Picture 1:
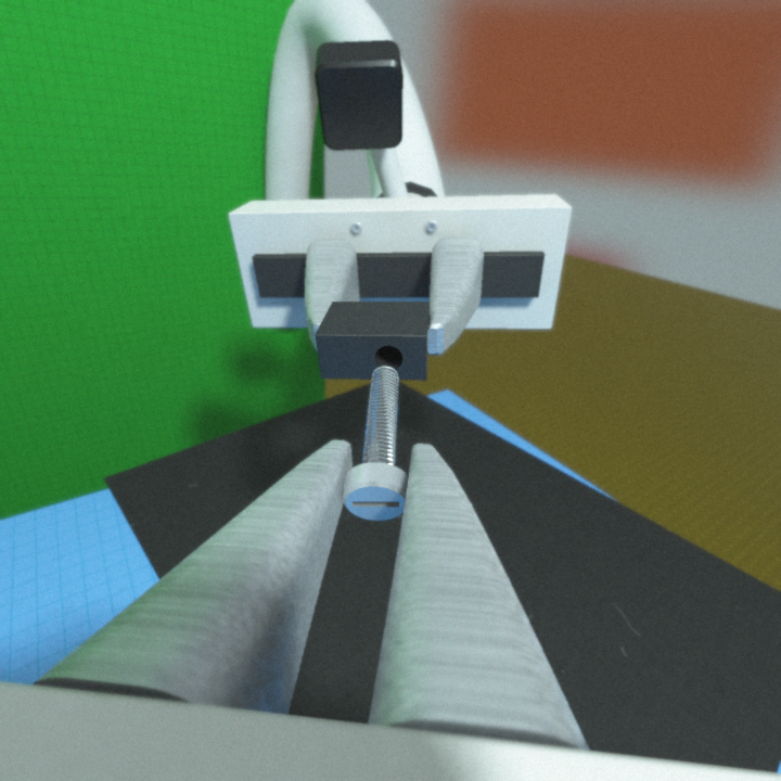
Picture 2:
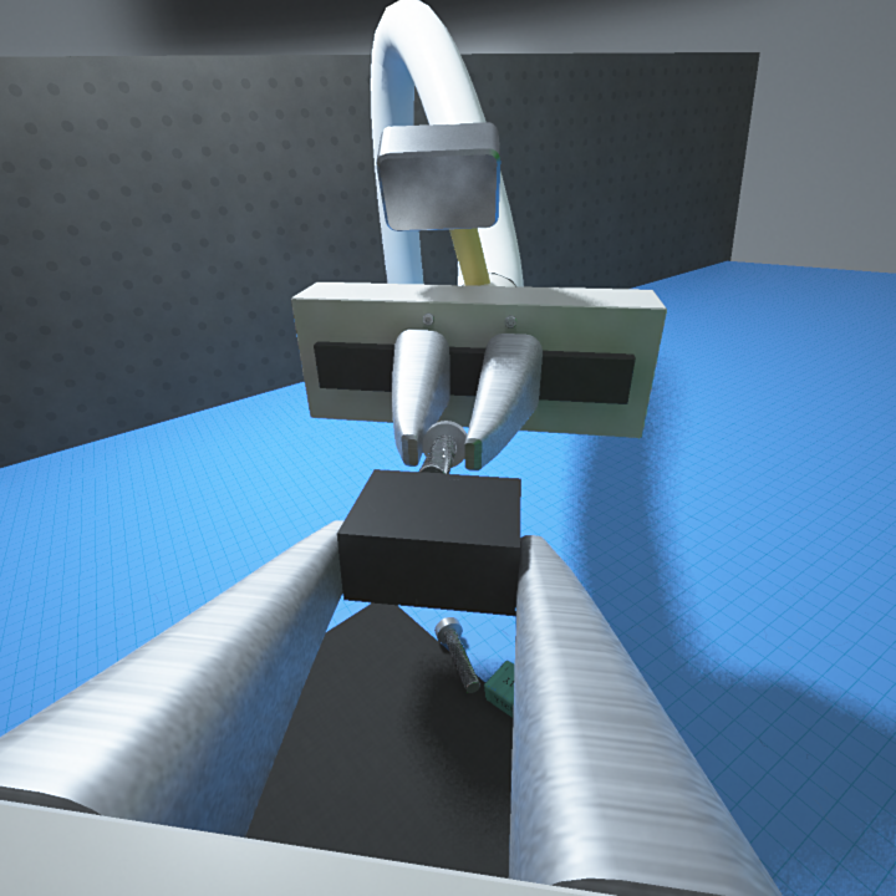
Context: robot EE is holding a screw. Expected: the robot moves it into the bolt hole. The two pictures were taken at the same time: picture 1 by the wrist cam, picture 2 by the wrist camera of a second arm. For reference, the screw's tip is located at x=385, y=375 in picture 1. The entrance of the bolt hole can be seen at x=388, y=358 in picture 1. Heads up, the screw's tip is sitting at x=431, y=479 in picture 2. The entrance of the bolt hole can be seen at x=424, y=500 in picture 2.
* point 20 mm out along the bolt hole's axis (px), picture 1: x=381, y=393
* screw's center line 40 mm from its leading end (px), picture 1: x=376, y=492
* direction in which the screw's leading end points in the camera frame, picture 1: [0.04, -0.69, 0.73]
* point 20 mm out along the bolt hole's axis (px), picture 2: x=437, y=464
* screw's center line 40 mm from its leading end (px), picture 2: x=445, y=444
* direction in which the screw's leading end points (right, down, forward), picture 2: [-0.09, 0.23, -0.97]
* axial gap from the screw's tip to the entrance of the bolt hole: 11 mm
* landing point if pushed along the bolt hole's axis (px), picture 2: x=424, y=500
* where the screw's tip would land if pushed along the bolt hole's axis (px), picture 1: x=388, y=358

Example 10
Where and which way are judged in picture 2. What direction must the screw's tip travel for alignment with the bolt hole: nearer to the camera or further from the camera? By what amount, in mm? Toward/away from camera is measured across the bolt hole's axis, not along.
0 mm

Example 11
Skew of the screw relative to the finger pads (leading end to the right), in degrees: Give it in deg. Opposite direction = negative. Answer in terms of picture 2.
4

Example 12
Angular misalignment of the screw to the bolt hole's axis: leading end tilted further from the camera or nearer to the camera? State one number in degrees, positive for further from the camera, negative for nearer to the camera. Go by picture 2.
-11

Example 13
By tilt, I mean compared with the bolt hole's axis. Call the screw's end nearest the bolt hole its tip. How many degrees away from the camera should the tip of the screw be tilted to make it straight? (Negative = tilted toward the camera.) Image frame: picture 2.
11°
